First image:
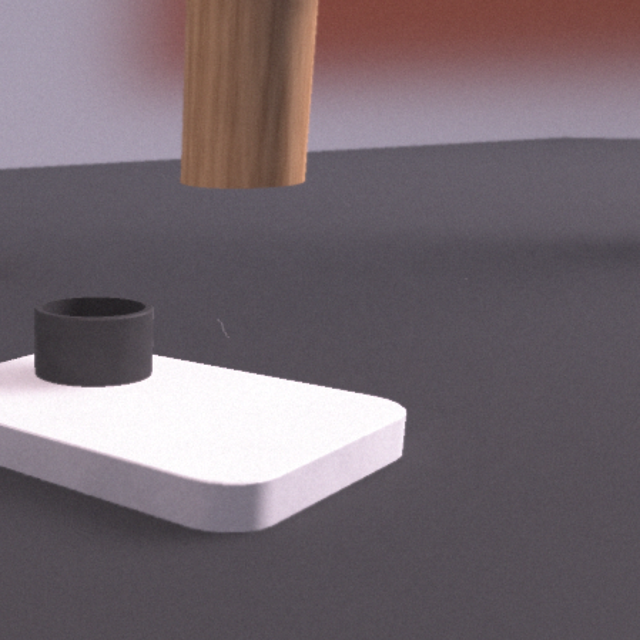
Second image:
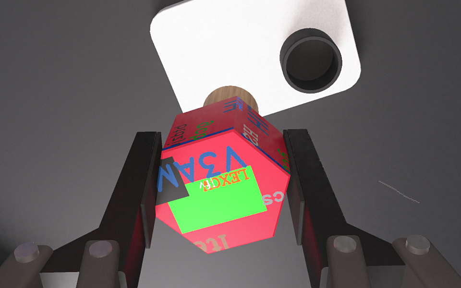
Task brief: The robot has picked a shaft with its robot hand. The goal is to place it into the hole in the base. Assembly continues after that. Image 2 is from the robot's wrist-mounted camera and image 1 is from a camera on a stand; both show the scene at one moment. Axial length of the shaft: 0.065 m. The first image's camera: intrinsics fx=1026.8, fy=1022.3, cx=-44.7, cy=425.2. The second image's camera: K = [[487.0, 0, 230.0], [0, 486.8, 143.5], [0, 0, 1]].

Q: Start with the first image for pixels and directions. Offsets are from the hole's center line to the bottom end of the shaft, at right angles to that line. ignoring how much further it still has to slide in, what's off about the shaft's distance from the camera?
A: it's too close

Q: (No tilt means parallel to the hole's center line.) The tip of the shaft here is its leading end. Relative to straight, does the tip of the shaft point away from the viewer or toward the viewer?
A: away

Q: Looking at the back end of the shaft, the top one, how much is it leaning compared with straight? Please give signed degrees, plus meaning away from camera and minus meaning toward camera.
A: -2.4°

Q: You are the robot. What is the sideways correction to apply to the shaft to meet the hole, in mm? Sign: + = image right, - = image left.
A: -28.5 mm
